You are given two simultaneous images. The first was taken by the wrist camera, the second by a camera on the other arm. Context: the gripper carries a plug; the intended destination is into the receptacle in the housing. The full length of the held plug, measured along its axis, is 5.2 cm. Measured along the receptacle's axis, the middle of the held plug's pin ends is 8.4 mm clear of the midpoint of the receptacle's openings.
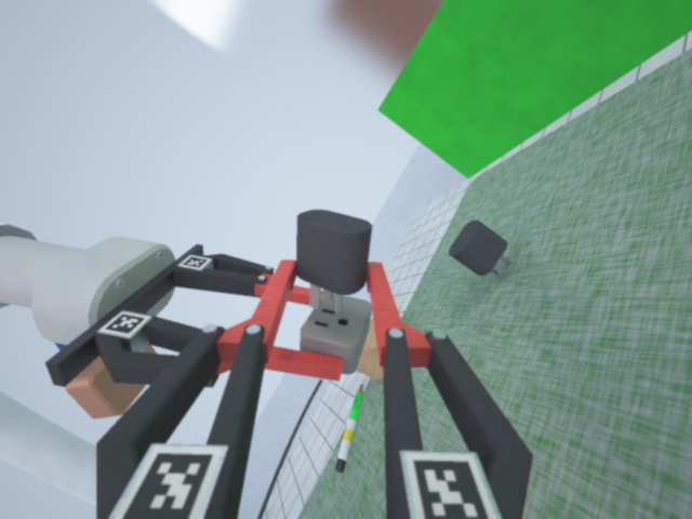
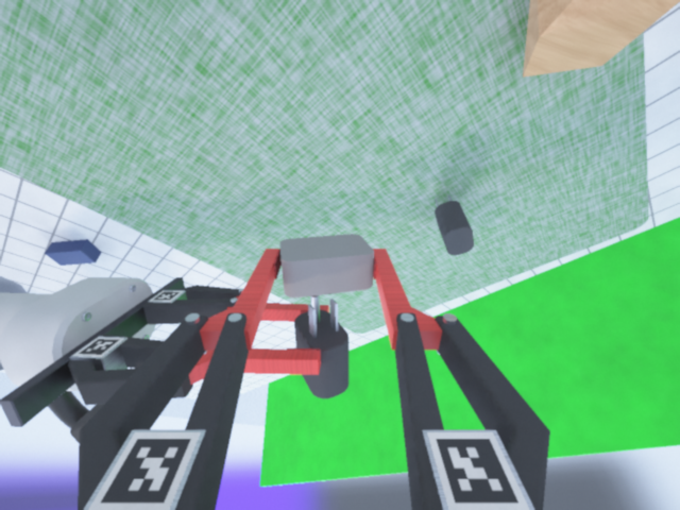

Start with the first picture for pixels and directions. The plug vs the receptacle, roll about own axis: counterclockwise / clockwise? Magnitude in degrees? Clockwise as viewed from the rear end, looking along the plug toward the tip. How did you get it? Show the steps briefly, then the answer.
Across its tip, its midline runs from [316, 301] to [340, 311]
Matched to the receptacle, that would run from [315, 303] to [342, 309]
So it's rolled about 16° clockwise
Final answer: Clockwise, 16 degrees
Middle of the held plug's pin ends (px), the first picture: [328, 306]
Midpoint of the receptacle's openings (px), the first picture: [333, 319]
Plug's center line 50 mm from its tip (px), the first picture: [333, 222]
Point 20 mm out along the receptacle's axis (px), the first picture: [335, 289]
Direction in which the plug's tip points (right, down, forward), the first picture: [-0.07, 0.90, 0.43]
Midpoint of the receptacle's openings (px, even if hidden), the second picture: [317, 282]
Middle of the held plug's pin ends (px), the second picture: [319, 299]
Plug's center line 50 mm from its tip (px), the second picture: [322, 371]
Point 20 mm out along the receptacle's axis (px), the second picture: [319, 314]
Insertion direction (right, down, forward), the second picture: [-0.02, -0.93, -0.36]
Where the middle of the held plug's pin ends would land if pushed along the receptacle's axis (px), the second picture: [318, 285]
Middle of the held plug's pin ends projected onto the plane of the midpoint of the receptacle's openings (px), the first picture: [327, 318]
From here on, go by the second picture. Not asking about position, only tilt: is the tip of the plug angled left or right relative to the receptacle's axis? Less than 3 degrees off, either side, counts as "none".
none
